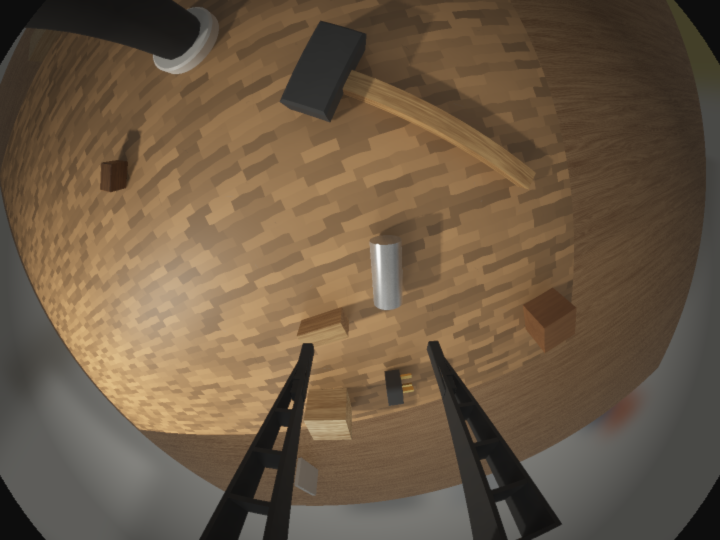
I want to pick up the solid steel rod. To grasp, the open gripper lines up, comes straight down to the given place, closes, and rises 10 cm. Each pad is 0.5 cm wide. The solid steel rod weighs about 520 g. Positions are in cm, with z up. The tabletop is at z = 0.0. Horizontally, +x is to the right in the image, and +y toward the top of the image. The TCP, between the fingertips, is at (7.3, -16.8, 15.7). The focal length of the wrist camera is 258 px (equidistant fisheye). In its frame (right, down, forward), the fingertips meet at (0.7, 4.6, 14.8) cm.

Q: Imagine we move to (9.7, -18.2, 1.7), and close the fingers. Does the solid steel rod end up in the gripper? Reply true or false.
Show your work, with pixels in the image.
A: Open fingertips: (355, 271) and (417, 271)
Their height above the table: 1.7 cm
Way in: clear.
The fingers overlap it by 1.6 cm from their tips.
Width at the pads: 3.3 cm
Once gripped, the pads press on it about 5° from head-on.
Weight: about 520 g
Center of mass: (387, 272), 0.2 cm horizontally from the middle of where it's gripped
The pads can hold that.
Answer: true
